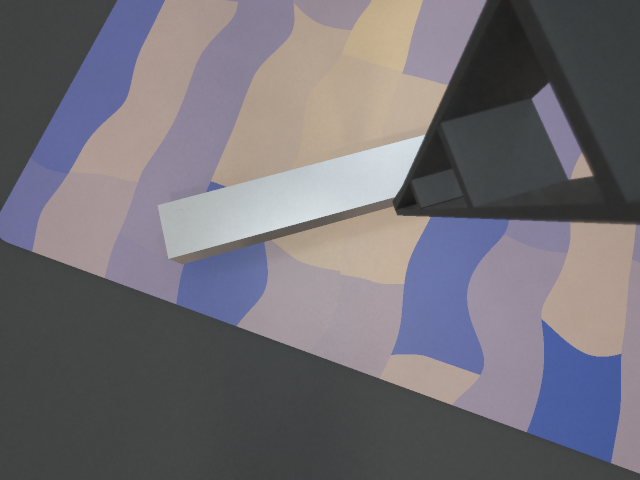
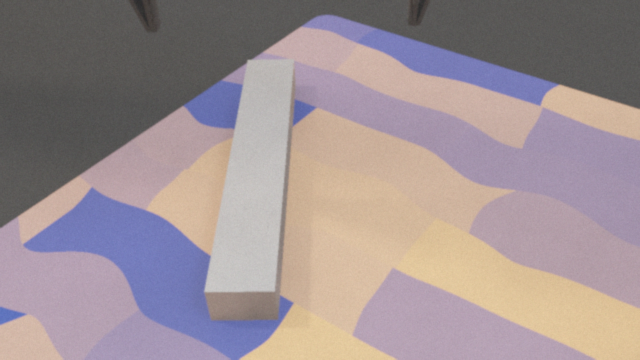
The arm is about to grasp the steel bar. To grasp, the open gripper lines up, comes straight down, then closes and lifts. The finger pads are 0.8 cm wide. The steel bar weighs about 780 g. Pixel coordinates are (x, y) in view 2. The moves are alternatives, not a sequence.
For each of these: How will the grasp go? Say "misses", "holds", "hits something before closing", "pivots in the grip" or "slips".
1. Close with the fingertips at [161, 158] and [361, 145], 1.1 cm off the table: holds
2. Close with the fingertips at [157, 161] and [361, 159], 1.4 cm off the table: holds
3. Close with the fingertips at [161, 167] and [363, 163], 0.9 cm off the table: holds
